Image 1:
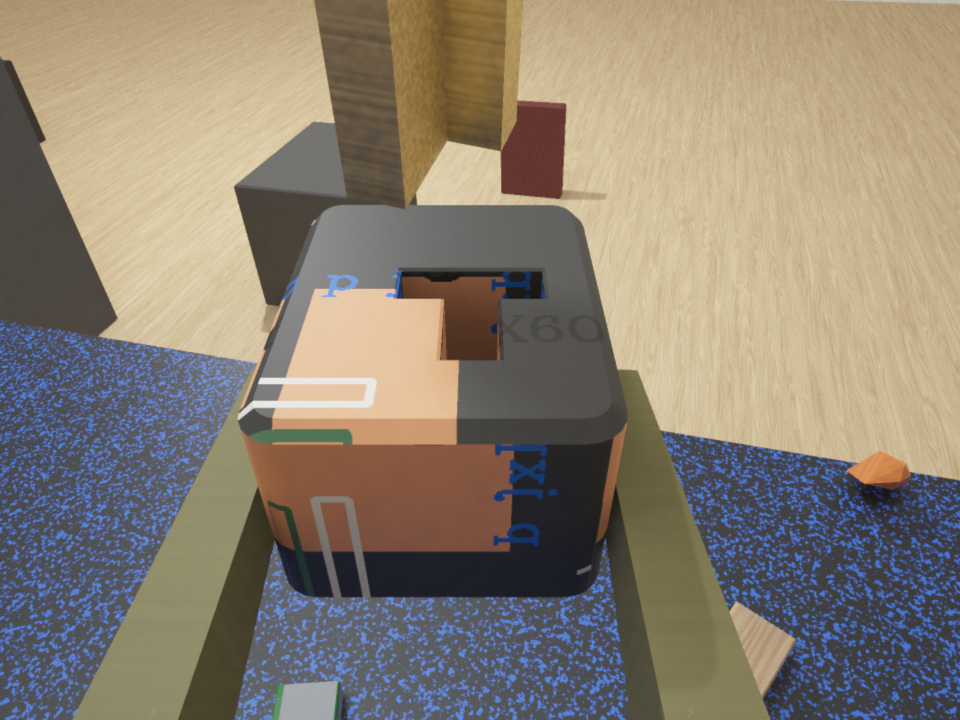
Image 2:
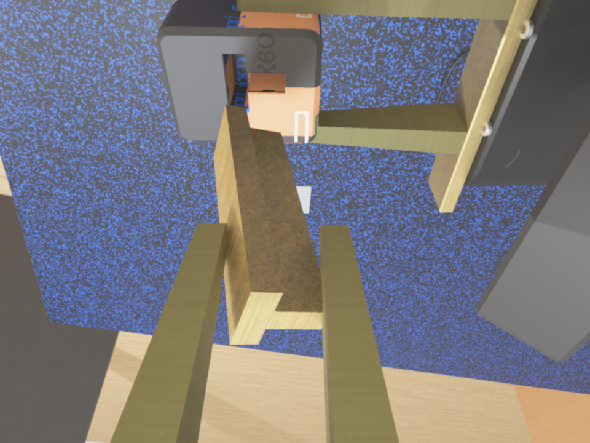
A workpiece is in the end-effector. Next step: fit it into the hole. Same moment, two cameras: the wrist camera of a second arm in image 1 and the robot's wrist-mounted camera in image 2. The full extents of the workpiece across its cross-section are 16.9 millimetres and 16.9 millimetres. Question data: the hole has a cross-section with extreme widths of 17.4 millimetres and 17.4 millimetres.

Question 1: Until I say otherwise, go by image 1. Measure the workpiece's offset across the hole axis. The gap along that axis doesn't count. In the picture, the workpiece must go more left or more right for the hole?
More right

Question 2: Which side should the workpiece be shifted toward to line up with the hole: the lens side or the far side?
the lens side

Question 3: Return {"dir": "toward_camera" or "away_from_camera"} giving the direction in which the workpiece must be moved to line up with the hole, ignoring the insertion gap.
{"dir": "toward_camera"}

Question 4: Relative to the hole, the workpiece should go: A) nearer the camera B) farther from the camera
A

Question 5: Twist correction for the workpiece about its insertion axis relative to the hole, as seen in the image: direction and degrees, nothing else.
counterclockwise 17.4°

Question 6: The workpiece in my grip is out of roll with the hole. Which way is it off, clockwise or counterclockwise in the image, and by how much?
Clockwise, by 17.4°.

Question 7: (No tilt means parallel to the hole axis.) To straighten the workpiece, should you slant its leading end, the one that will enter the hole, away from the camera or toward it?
toward
